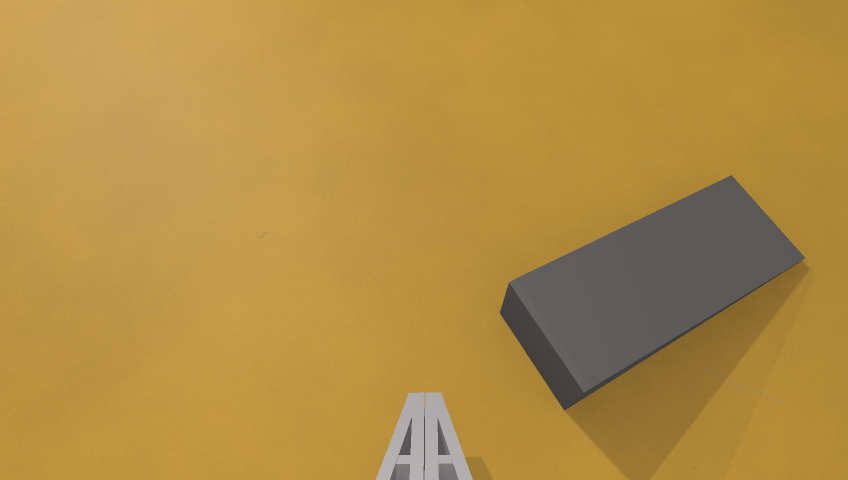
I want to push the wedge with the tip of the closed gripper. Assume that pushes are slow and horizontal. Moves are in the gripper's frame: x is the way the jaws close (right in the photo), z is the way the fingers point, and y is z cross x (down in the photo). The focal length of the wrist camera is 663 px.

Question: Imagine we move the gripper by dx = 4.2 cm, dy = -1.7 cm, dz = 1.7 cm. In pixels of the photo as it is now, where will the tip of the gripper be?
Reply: (597, 313)

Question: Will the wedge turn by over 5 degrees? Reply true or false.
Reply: false

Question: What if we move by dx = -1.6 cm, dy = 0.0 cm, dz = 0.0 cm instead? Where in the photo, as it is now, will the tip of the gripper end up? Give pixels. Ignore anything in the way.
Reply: (353, 416)
